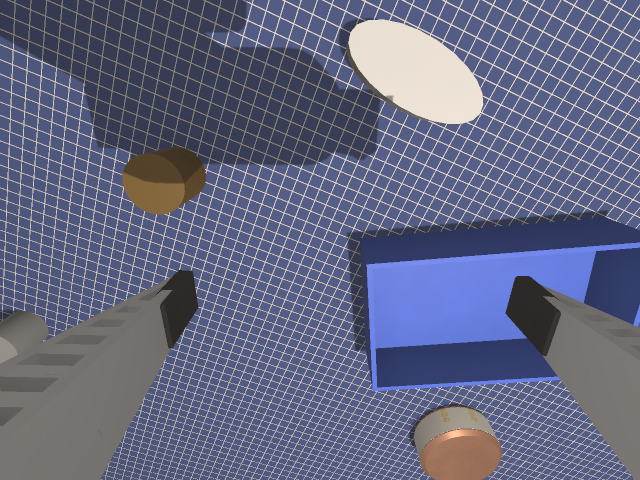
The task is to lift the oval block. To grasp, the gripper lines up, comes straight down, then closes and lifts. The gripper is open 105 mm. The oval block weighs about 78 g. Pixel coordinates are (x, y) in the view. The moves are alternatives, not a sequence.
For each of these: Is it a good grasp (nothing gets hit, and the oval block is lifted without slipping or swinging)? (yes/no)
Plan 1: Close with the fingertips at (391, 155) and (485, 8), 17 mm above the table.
yes
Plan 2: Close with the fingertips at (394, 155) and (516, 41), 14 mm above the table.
yes
